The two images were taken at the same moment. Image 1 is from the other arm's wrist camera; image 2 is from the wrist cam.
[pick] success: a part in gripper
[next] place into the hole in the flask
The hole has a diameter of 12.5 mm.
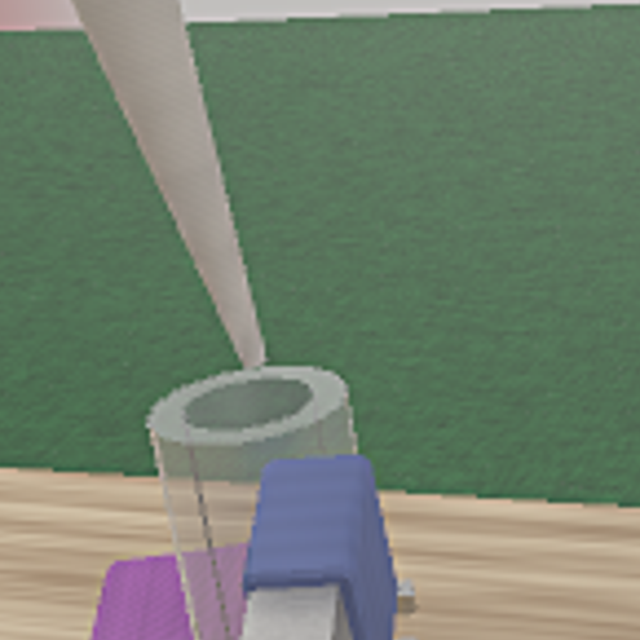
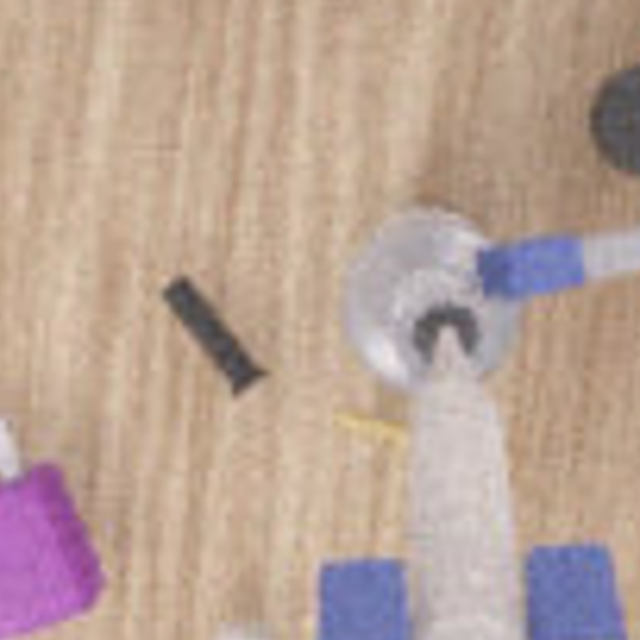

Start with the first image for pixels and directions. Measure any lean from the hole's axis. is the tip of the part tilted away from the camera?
no

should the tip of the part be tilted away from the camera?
yes

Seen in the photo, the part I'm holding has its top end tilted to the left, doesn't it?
Yes

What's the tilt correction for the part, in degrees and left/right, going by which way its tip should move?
9° left

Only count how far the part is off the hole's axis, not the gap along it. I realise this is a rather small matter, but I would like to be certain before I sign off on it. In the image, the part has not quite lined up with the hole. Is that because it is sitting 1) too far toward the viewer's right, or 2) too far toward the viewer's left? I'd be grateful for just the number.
1

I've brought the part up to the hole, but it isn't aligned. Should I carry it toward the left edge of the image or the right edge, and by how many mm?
The left edge, 1.4 mm

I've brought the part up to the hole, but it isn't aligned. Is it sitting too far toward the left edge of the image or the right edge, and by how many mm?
The right edge, 1.4 mm
